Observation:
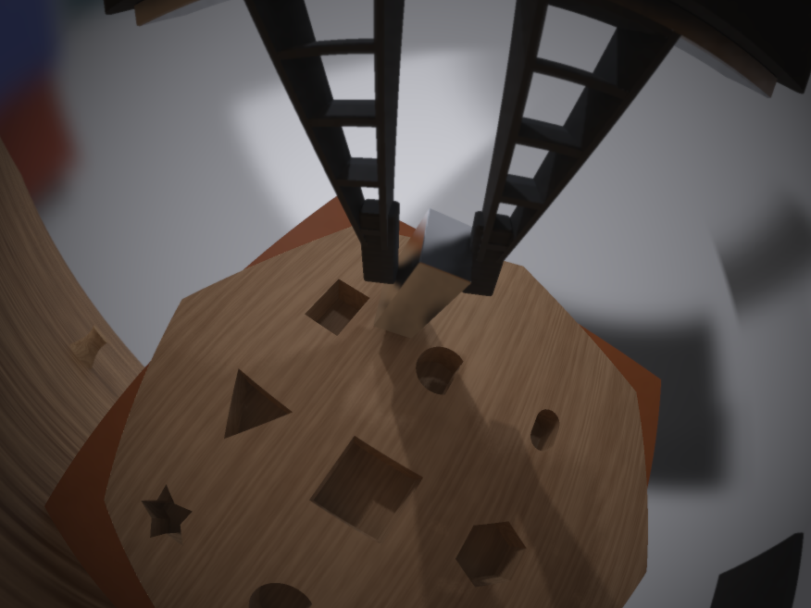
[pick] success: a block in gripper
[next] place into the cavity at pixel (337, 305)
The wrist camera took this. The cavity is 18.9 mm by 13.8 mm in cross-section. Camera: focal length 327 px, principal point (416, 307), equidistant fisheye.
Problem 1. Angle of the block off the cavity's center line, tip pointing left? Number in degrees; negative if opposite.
11
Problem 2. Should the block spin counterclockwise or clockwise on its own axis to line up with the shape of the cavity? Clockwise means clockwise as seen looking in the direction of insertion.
clockwise
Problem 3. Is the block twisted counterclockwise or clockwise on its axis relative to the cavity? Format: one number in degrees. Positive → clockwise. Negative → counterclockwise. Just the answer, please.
-23
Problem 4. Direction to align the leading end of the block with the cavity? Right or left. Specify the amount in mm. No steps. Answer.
20 mm left
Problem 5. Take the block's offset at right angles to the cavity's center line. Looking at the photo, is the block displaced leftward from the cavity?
No
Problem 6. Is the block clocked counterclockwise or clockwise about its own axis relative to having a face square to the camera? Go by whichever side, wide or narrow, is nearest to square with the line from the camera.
counterclockwise
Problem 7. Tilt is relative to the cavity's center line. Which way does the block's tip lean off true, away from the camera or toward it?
Away
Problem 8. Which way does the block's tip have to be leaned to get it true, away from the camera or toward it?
Toward
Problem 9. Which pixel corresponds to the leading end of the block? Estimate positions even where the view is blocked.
(397, 308)
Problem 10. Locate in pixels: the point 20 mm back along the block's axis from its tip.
(421, 278)
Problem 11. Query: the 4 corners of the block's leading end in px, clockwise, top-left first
(384, 279), (419, 291), (411, 338), (372, 326)
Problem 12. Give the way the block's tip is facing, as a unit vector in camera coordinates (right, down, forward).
[-0.38, 0.42, 0.82]
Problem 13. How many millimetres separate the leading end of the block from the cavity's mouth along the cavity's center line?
4 mm
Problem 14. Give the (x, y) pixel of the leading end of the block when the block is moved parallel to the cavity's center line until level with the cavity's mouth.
(395, 314)
